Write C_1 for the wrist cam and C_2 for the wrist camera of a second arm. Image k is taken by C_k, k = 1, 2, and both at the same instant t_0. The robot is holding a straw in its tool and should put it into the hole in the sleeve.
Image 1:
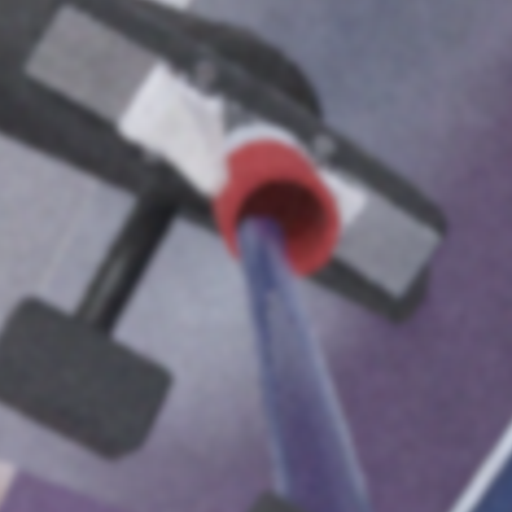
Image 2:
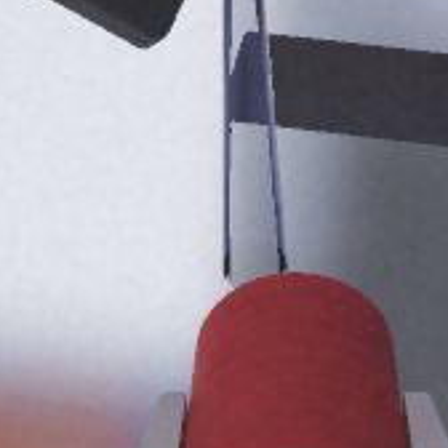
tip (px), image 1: (258, 239)
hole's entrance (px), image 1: (281, 223)
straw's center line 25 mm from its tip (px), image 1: (267, 274)
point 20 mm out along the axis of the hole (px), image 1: (294, 250)
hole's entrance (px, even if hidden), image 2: (294, 356)
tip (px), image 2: (254, 267)
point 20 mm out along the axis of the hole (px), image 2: (294, 258)
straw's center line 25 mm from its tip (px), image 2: (250, 169)
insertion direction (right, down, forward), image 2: [-0.01, 0.59, -0.81]
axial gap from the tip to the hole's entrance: 14.1 mm
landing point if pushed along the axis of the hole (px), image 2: (251, 337)
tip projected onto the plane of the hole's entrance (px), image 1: (252, 221)

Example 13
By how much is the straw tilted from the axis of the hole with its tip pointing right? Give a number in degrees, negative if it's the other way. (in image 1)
+2

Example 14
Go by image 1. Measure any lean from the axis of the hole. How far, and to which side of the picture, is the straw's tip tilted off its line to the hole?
2° to the right

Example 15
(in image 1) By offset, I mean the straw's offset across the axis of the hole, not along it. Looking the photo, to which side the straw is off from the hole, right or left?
Left

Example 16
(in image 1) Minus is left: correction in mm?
5.2 mm

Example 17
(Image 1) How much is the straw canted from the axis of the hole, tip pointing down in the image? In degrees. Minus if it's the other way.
+2

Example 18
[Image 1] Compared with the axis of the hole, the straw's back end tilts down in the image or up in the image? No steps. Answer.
up

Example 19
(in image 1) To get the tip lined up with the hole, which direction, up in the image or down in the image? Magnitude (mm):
0.4 mm down

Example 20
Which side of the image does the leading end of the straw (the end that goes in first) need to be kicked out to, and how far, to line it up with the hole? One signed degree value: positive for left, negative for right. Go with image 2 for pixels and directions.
3°

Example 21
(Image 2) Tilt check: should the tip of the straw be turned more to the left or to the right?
left
